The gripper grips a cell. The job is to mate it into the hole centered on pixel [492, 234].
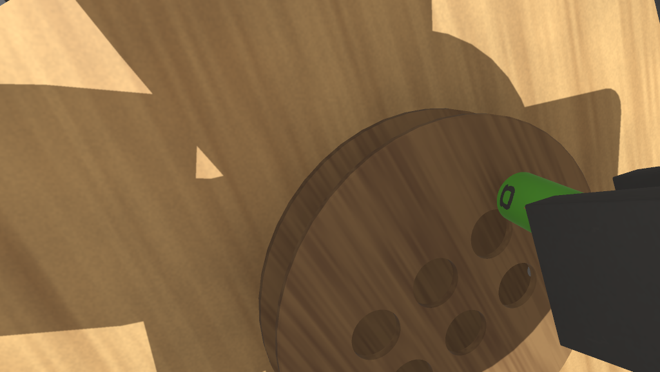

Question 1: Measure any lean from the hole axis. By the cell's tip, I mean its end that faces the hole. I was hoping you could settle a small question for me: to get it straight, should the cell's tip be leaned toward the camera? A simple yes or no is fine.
Yes

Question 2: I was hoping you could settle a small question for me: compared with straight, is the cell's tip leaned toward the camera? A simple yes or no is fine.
No

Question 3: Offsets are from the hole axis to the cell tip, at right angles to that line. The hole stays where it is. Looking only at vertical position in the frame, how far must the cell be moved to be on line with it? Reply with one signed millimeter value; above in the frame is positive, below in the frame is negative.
-9.4 mm

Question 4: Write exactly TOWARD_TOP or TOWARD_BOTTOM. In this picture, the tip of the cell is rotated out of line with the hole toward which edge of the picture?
TOWARD_TOP
